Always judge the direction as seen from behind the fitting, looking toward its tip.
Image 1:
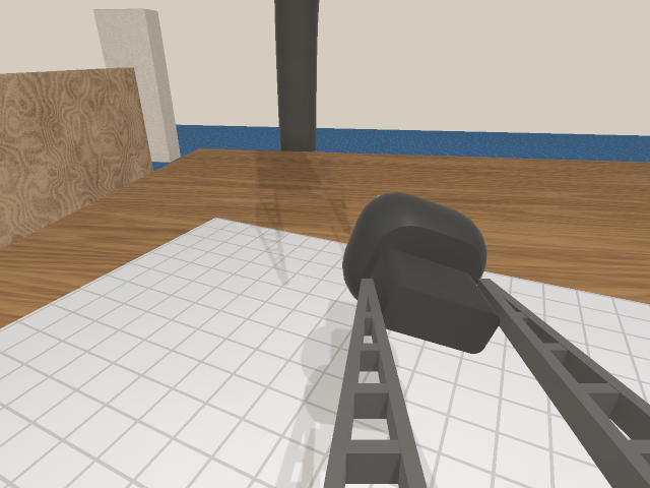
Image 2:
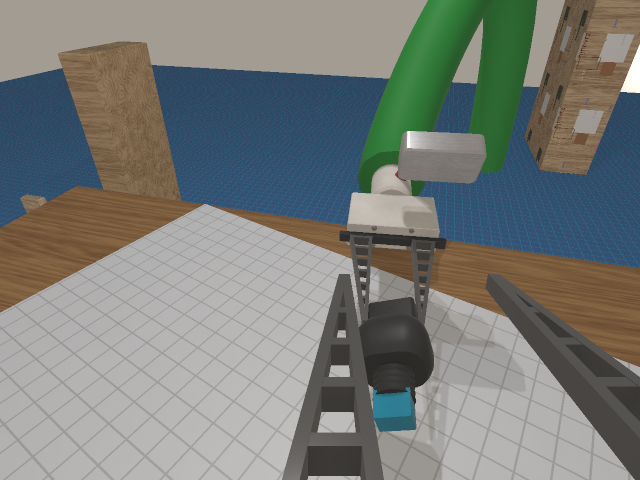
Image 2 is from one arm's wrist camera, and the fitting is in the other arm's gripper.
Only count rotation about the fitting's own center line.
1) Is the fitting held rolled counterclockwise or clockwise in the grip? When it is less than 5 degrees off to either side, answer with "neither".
clockwise
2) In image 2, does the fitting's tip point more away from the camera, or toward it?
toward
